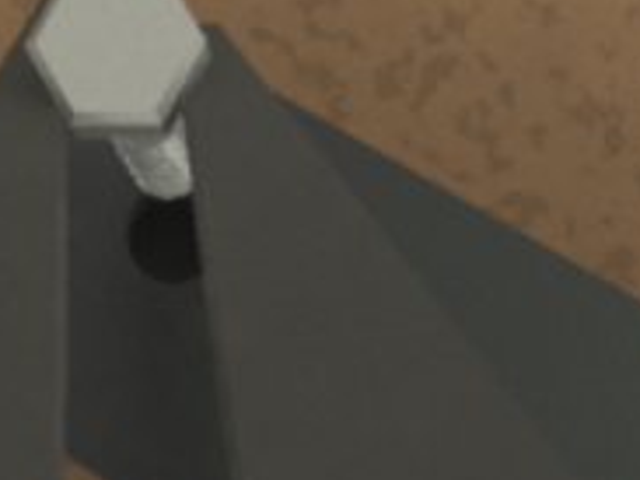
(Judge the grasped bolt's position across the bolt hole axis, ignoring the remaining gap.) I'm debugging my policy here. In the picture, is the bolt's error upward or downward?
Upward
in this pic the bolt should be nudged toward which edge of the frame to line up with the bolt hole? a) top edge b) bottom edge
b
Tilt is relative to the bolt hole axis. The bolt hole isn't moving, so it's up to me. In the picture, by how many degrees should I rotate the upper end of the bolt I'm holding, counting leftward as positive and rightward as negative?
-3°
